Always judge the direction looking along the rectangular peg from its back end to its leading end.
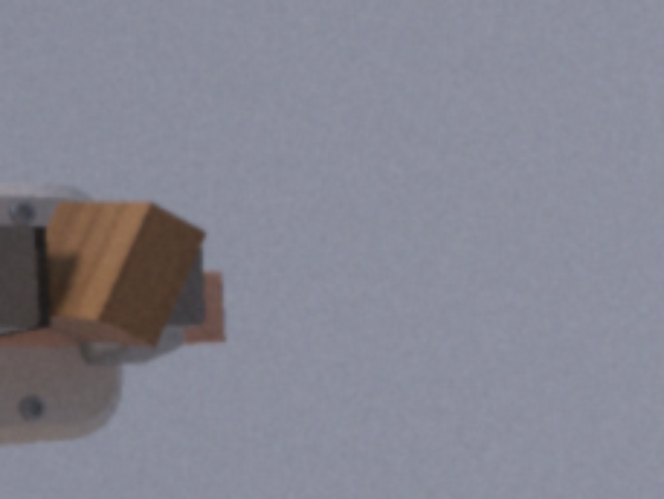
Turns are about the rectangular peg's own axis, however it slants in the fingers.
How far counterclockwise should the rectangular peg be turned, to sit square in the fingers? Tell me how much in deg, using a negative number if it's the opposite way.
-25.7

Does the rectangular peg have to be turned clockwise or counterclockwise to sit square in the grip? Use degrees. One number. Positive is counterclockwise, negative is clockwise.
-25.7
